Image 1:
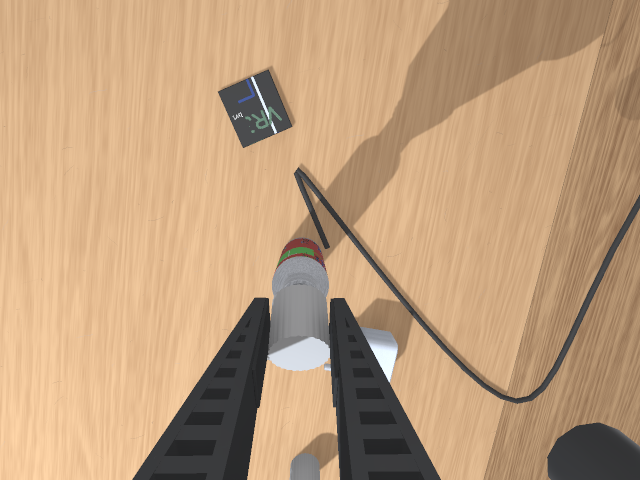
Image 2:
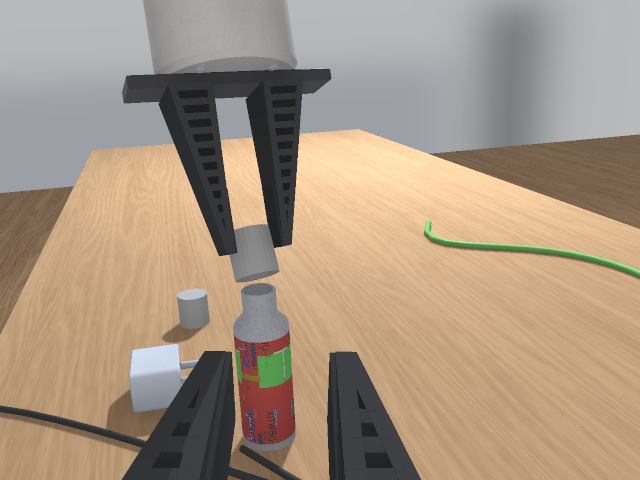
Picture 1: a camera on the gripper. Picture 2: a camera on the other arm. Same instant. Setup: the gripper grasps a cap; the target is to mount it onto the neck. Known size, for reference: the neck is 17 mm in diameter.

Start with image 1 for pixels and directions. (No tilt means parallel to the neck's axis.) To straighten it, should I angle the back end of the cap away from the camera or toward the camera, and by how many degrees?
Toward the camera, 30 degrees
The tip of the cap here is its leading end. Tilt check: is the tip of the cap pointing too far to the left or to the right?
left
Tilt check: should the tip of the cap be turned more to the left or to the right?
right
